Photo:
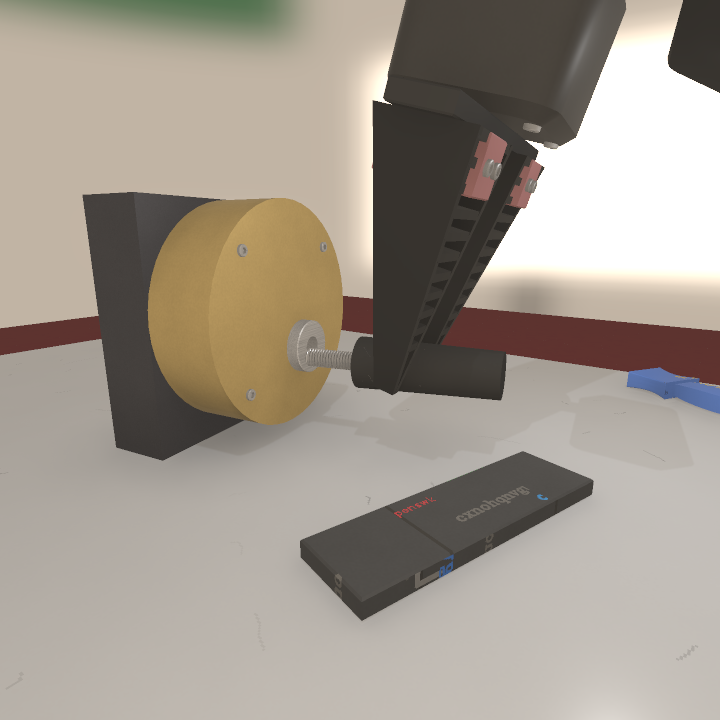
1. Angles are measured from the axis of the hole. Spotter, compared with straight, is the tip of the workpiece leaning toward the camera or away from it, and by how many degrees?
Toward the camera, 5°
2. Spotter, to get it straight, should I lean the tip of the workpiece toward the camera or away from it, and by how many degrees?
Away from the camera, 5°
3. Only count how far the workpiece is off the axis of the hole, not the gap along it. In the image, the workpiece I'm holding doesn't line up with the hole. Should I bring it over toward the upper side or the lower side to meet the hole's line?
upper
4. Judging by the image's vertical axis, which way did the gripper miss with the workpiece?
Down
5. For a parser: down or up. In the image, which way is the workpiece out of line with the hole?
down
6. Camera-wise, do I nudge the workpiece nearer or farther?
farther
